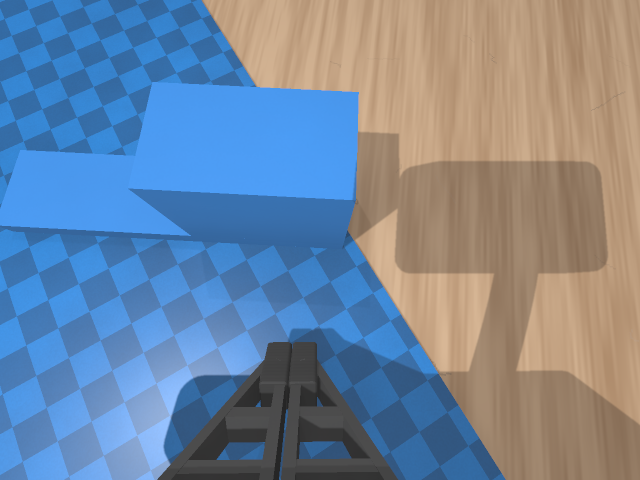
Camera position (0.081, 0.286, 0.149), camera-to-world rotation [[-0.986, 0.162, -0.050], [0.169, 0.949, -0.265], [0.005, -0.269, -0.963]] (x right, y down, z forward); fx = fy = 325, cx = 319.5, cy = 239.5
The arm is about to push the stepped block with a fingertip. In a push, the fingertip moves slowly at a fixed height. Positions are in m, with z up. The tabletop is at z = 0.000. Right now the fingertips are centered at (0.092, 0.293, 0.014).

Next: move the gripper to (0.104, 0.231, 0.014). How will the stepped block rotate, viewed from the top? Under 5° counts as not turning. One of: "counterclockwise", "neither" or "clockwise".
neither
